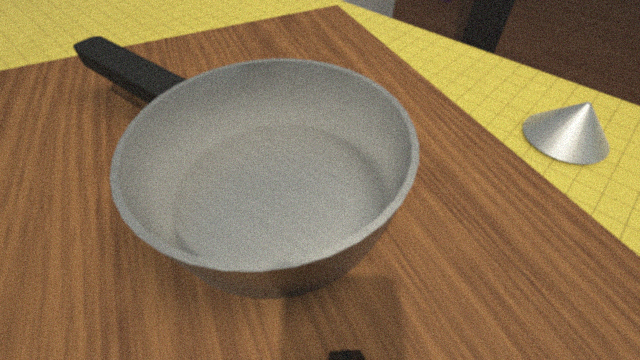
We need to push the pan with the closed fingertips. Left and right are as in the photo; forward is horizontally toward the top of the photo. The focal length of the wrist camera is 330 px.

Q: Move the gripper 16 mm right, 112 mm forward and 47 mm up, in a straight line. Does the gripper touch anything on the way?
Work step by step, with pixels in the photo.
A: Path of the gripper's tip: [344, 354] to [369, 93]
Height above the table: 14 mm to 62 mm
After 36 mm, a finger hits the pan at [339, 261].
Answer: Yes
